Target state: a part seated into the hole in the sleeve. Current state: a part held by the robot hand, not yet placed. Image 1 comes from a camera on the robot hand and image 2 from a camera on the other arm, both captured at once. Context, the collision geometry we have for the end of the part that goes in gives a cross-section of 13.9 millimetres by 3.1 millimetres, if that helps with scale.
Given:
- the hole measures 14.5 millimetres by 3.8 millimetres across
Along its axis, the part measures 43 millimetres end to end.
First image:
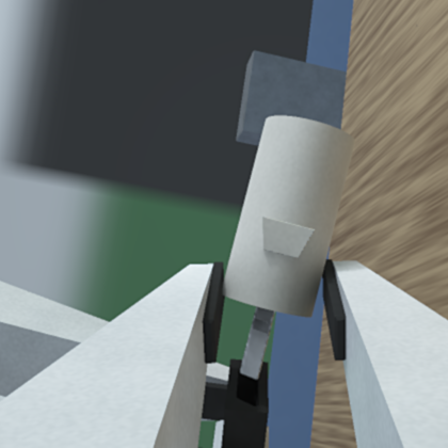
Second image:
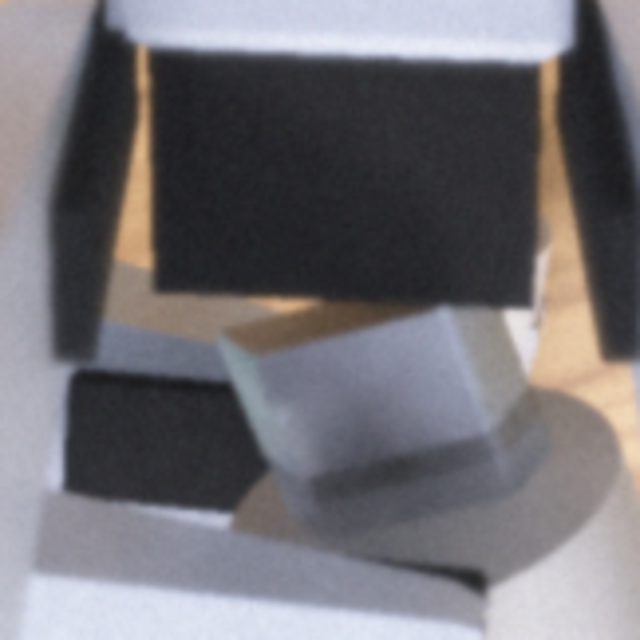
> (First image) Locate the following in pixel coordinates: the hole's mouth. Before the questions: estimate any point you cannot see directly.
(248, 383)
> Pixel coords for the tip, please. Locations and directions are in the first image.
(249, 370)
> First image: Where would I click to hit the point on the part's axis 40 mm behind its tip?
(306, 145)
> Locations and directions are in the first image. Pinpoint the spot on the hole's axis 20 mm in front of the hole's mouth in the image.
(259, 273)
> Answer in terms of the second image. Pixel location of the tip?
(347, 315)
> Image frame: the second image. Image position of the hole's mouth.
(349, 267)
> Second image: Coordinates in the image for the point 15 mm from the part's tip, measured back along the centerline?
(441, 550)
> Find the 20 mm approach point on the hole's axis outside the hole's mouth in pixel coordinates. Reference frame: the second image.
(349, 630)
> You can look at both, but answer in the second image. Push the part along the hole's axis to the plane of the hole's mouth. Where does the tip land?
(347, 266)
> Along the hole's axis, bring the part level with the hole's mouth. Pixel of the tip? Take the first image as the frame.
(248, 384)
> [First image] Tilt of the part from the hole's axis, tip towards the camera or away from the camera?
Towards
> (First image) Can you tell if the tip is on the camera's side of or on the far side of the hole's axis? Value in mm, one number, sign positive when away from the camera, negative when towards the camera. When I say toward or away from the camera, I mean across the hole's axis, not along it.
-0.1
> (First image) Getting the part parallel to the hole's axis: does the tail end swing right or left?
Left
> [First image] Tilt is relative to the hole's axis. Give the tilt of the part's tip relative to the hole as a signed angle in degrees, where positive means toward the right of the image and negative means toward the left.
-8°
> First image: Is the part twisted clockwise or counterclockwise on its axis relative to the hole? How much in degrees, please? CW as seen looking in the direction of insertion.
Clockwise, 3 degrees
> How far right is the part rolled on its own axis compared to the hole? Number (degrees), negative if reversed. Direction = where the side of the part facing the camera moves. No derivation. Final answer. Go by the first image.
-3
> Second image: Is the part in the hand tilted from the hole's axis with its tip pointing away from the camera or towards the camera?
Towards
